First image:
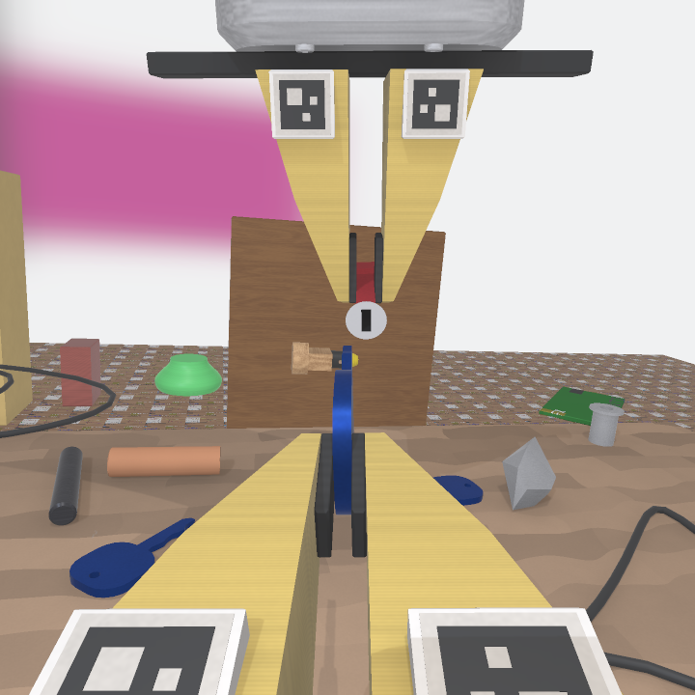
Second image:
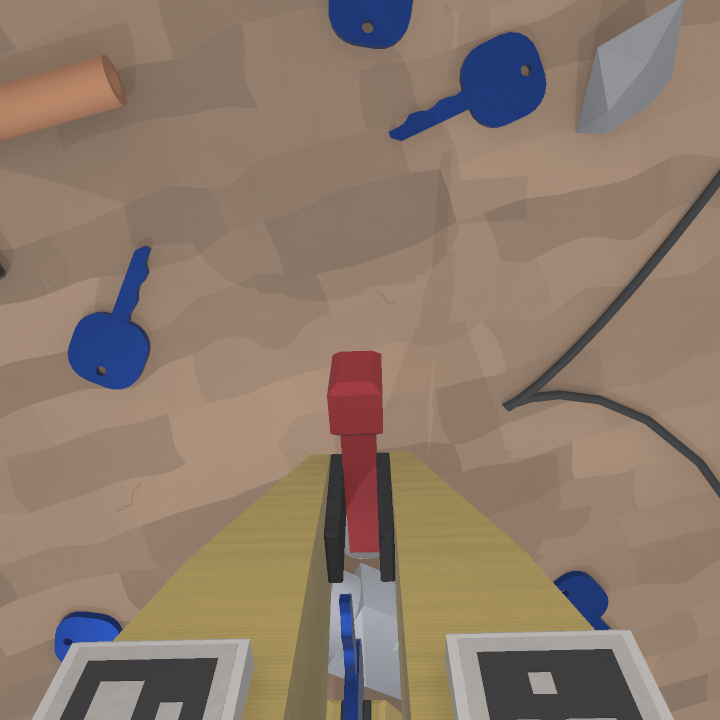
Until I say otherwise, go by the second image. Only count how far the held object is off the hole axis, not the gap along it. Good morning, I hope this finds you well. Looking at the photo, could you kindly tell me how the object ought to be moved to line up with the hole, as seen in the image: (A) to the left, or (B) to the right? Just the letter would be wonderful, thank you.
B
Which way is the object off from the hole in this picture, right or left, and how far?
Left, 5.6 mm
